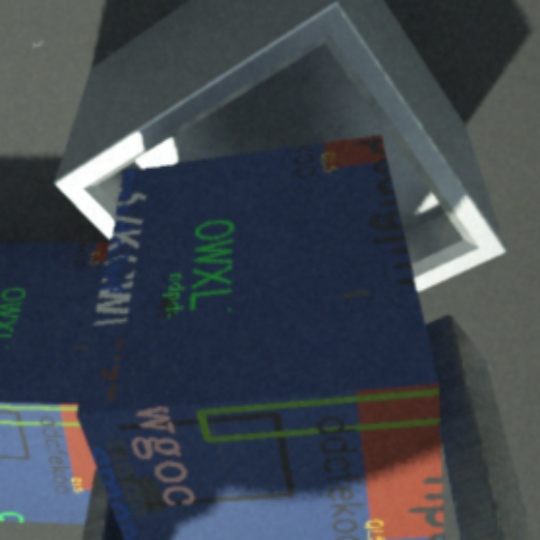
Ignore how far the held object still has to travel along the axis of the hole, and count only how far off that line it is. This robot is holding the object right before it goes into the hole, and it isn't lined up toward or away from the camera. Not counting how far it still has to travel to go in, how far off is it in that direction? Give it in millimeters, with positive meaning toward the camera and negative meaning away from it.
-1.8 mm
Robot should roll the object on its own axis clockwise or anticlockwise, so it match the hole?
anticlockwise
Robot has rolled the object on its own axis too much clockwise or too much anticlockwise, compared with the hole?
clockwise
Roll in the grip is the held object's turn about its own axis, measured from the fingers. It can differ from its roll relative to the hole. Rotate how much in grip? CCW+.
+26°
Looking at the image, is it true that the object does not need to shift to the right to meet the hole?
No
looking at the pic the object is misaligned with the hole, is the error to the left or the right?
to the left
